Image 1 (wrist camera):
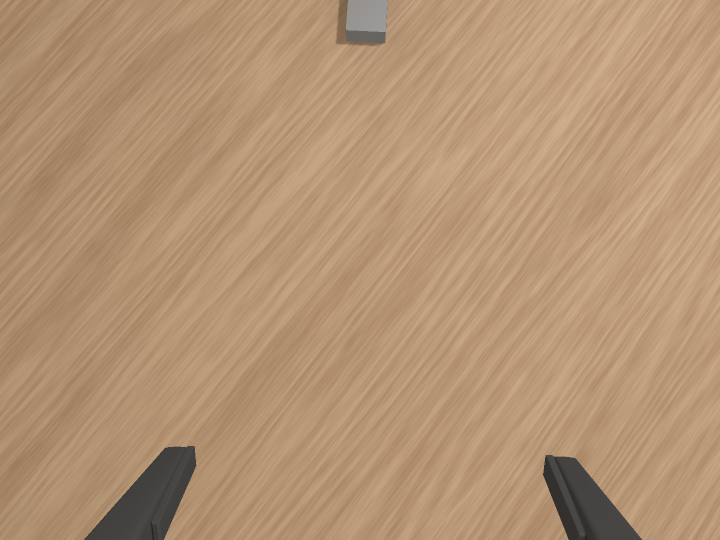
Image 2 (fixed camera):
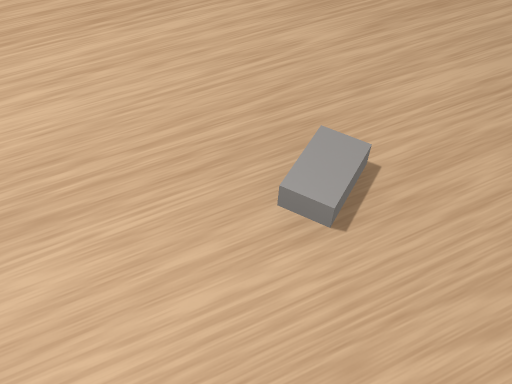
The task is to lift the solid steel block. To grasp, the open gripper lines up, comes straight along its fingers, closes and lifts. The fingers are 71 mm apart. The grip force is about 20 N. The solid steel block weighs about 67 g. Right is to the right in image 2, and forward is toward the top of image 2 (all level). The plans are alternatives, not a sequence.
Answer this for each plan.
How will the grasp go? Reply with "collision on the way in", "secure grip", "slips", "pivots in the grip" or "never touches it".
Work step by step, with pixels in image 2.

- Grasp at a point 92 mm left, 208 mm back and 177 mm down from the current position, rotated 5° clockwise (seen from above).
Open fingertips: (241, 153) and (413, 231)
Their height above the table: 4 mm
Way in: clear.
The fingers overlap it by 10 mm from their tips.
Width at the pads: 21 mm
Once gripped, the pads press on it head-on.
Weight: about 67 g
Center of mass: (325, 174)
The pads can hold that.
Answer: secure grip

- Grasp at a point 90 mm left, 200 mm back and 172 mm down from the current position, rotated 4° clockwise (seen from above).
Open fingertips: (243, 131) and (416, 203)
Their height above the table: 9 mm
Way in: clear.
The fingers overlap it by 4 mm from their tips.
Width at the pads: 20 mm
Once gripped, the pads press on it head-on.
Weight: about 67 g
Center of mass: (325, 174)
The pads can hold that.
Answer: secure grip

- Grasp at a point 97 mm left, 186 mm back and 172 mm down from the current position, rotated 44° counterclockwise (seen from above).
Open fingertips: (218, 157) and (387, 122)
Their height above the table: 9 mm
Way in: clear.
The fingers overlap it by 4 mm from their tips.
They meet a corner or a slope.
That's too steep for friction to hold.
Answer: slips

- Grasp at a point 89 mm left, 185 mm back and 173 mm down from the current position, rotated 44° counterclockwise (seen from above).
Open fingertips: (239, 156) and (406, 122)
Their height above the table: 8 mm
Way in: clear.
The fingers overlap it by 5 mm from their tips.
They meet a corner or a slope.
That's too steep for friction to hold.
Answer: slips

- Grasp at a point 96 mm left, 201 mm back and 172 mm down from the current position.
Open fingertips: (226, 136) and (403, 201)
Their height above the table: 8 mm
Way in: clear.
The fingers overlap it by 4 mm from their tips.
Width at the pads: 21 mm
Once gripped, the pads press on it head-on.
Weight: about 67 g
Center of mass: (325, 174)
The pads can hold that.
Answer: secure grip

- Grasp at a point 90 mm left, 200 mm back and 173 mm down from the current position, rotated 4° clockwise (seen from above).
Open fingertips: (245, 132) and (417, 205)
Their height above the table: 8 mm
Way in: clear.
The fingers overlap it by 5 mm from their tips.
Width at the pads: 21 mm
Once gripped, the pads press on it head-on.
Weight: about 67 g
Center of mass: (325, 174)
The pads can hold that.
Answer: secure grip

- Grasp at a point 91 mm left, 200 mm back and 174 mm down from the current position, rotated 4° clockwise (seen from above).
Open fingertips: (242, 134) and (414, 207)
Their height above the table: 7 mm
Way in: clear.
The fingers overlap it by 6 mm from their tips.
Width at the pads: 20 mm
Once gripped, the pads press on it head-on.
Weight: about 67 g
Center of mass: (325, 174)
The pads can hold that.
Answer: secure grip

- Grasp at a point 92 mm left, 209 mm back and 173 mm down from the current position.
Open fingertips: (235, 152) and (416, 220)
Their height above the table: 7 mm
Way in: clear.
The fingers overlap it by 6 mm from their tips.
Width at the pads: 20 mm
Once gripped, the pads press on it head-on.
Weight: about 67 g
Center of mass: (325, 174)
The pads can hold that.
Answer: secure grip
